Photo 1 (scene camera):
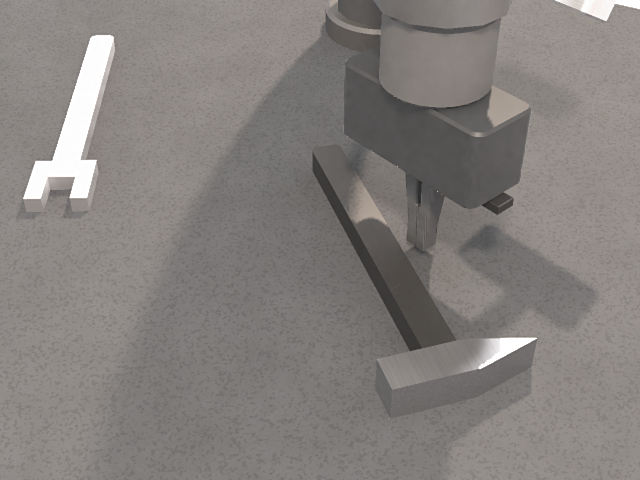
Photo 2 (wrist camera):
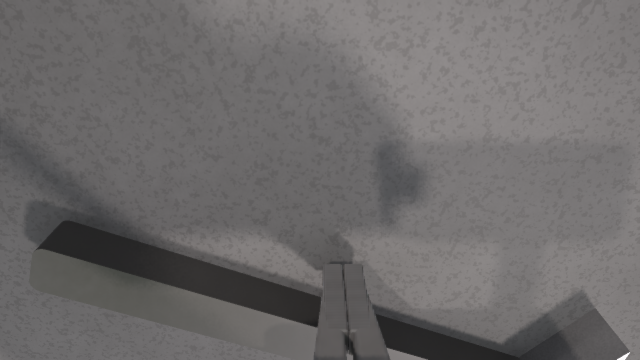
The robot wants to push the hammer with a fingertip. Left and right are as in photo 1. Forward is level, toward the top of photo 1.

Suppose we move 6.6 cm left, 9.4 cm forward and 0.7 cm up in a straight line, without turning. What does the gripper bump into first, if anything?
The hammer
